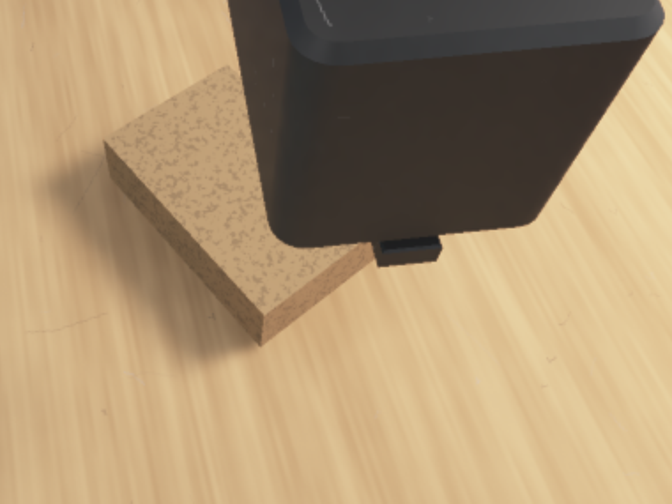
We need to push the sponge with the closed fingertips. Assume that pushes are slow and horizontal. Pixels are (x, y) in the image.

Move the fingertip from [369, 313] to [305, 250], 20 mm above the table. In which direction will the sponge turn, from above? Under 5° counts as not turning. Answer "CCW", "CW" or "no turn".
no turn
